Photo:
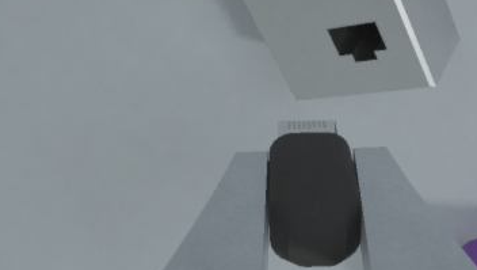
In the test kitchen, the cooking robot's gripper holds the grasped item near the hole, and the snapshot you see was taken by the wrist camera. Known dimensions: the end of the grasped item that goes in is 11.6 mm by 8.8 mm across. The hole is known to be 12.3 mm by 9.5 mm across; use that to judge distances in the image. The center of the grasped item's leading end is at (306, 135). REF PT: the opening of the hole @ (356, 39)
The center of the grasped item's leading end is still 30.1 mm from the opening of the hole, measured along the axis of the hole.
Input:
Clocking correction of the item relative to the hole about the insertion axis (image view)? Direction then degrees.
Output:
CCW 22 deg

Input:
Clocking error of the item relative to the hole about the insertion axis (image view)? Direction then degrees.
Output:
CW 22 deg

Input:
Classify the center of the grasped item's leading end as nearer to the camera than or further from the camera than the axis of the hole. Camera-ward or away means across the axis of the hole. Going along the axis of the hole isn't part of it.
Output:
Further

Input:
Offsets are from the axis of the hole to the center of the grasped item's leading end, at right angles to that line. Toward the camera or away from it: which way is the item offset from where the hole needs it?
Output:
Away

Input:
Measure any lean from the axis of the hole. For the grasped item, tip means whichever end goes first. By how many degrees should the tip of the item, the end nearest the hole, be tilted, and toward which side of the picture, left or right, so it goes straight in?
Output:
14° to the right

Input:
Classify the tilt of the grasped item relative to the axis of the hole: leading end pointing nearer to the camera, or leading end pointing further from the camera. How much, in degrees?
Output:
Further, 31 deg

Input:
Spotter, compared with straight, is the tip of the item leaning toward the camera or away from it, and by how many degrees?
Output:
Away from the camera, 31°

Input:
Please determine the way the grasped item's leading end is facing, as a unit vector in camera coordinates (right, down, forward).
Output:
[0.00, -0.48, 0.88]

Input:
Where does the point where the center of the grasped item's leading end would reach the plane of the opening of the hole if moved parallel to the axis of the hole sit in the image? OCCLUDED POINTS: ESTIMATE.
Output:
(360, 46)
